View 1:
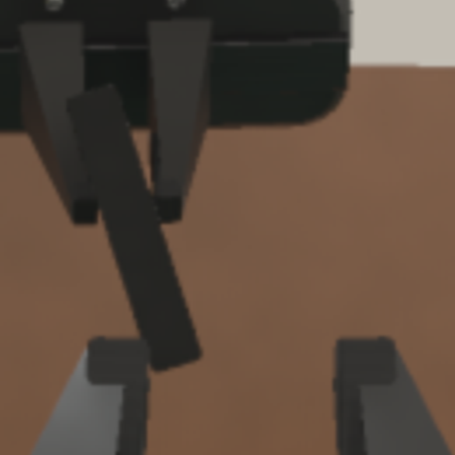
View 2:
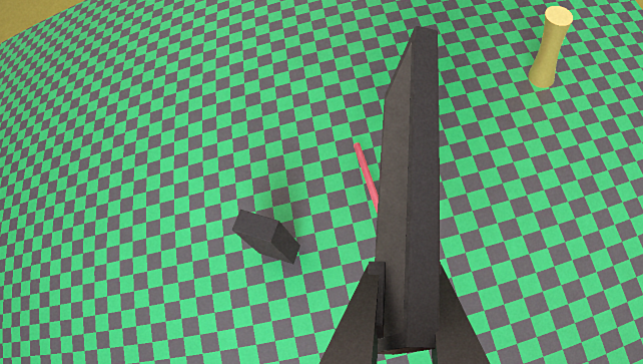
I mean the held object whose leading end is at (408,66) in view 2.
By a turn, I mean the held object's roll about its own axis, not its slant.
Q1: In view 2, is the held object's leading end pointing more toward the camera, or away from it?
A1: away
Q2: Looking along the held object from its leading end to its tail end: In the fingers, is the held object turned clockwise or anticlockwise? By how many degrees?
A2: 15.9 degrees anticlockwise
